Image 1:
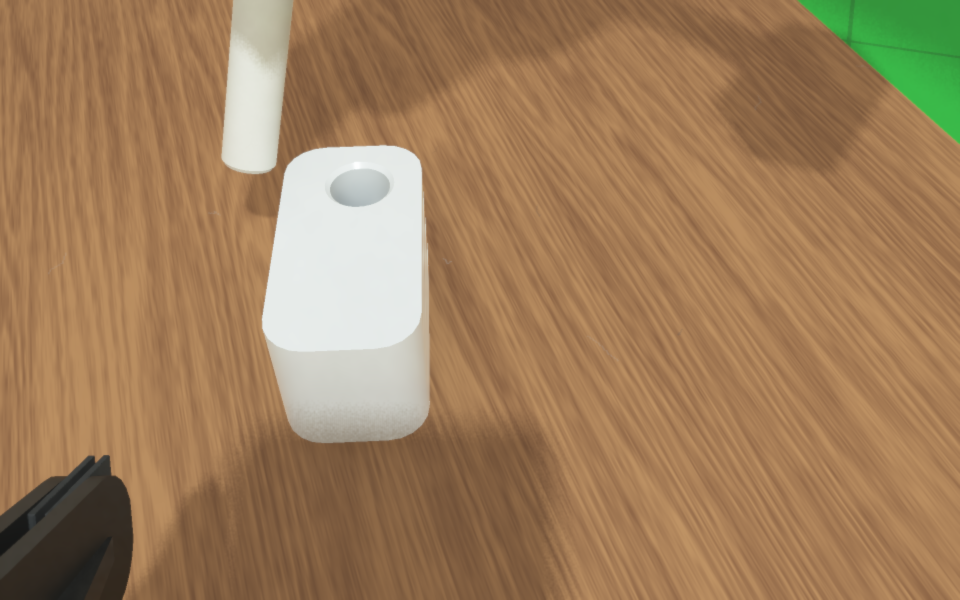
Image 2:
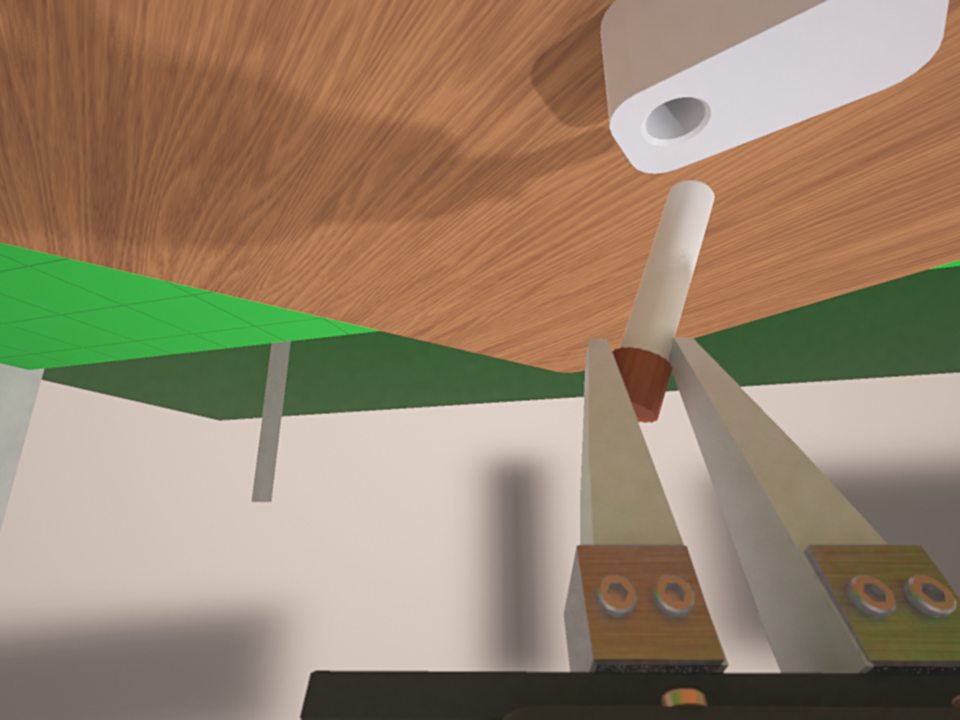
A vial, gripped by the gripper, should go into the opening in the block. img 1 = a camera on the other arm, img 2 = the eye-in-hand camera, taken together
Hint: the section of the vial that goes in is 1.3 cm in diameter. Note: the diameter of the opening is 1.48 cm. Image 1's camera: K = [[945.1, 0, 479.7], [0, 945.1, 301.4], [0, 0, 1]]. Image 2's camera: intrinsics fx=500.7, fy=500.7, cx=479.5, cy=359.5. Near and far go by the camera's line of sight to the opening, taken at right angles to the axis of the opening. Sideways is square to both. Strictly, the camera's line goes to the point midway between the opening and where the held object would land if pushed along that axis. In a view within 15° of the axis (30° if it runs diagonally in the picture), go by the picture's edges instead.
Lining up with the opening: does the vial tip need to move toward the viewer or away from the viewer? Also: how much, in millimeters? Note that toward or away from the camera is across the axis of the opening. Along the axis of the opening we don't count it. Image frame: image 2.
27 mm toward
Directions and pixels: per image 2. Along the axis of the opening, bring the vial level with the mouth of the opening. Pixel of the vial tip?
(689, 180)
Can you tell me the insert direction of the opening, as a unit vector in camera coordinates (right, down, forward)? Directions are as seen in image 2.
[0.00, -0.95, 0.30]
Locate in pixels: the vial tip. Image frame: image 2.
(691, 193)
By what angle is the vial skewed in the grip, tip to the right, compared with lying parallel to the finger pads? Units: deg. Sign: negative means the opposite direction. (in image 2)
21
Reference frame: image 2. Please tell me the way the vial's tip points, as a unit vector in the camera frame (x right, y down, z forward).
[0.36, -0.89, 0.29]
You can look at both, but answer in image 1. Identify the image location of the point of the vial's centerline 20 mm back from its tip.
(255, 84)
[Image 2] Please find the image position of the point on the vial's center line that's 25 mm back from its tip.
(671, 262)
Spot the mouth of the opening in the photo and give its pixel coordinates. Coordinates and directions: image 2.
(675, 122)
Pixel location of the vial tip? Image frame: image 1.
(248, 163)
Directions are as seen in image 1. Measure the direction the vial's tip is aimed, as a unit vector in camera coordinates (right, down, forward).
[-0.20, 0.85, 0.48]
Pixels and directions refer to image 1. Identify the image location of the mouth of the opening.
(359, 183)
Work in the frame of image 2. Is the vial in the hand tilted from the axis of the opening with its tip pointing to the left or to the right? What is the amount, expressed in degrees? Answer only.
19° right
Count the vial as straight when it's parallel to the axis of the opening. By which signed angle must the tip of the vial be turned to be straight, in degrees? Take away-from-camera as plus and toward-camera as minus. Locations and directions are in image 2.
-11°
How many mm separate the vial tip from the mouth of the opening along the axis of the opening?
5 mm
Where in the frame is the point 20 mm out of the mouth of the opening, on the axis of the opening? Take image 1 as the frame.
(350, 116)
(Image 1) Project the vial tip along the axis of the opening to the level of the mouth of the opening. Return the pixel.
(252, 179)
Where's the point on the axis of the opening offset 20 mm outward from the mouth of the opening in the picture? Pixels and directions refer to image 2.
(684, 188)
